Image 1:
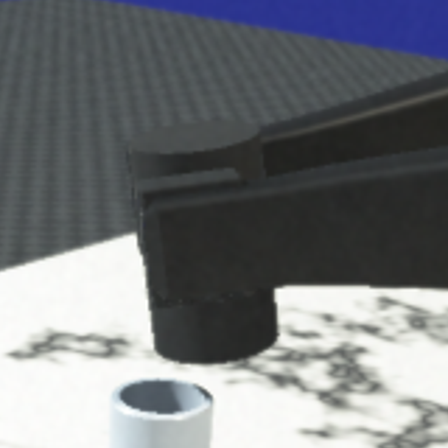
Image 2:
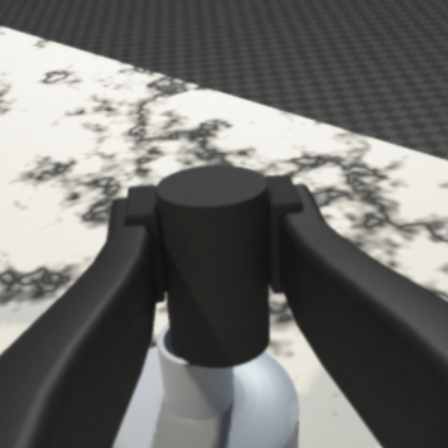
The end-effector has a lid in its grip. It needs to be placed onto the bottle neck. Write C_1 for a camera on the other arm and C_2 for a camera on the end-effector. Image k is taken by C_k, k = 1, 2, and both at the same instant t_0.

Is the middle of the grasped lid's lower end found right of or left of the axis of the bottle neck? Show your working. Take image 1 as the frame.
Leading end at (216, 341), bottle neck at (161, 396)
Gap along the axis ≈ 6.9 mm
Pushed straight on, it lands at (214, 383)
Its miss has a component of 51.4 px right
Scale that way ≈ 6.62 px/mm
Offset = 51.4 / 6.62 = 7.8 mm
Answer: Right
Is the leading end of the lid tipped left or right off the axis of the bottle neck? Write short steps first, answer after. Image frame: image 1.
Leading end at (216, 341)
30 mm back along its center line: (195, 148)
If it were straight, that would be at (227, 147)
The difference has a component of 32.1 px left
At about 6.93 px/mm, that's 32.1 / 6.93 = 4.6 mm
Its upper end leans asin(4.6 / 30) = 9° that way, so its leading end points right
Answer: Right
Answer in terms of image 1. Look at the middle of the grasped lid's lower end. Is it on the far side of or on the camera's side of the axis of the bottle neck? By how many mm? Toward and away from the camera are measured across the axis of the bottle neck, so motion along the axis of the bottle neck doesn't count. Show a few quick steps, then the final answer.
Image 1: leading end at (216, 341), bottle neck at (161, 396)
Image 2: leading end at (220, 339), bottle neck at (193, 338)
Let g be the gap along the axis, d the offset away from image 1's camera, and s the offset to the right in image 1
s ≈ 7.8 mm
In image 1 it looks 8.7 mm out along the axis: 0.92 g + 0.39 d - 0.01 s = 8.7
In image 2 it looks 5.0 mm across the axis (right is positive): 0.99 d - 0.14 s = 5.0
Solving: g = 6.9 mm, d = 6.2 mm
Answer: 6.2 mm to the far side
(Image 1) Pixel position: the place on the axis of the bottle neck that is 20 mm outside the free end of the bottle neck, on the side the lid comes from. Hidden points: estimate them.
(167, 269)
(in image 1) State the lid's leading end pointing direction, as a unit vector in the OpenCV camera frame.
[0.11, 0.93, 0.34]
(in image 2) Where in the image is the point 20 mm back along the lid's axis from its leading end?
(214, 246)
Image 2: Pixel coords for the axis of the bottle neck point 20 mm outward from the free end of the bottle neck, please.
(186, 261)
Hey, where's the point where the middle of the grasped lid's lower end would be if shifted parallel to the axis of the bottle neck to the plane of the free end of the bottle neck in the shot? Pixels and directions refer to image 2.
(221, 365)
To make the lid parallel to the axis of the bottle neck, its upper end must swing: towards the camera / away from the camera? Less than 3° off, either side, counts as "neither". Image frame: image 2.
Towards
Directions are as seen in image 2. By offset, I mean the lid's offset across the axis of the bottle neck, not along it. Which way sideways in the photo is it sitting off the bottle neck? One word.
right
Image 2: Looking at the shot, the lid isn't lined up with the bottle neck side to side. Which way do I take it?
Left
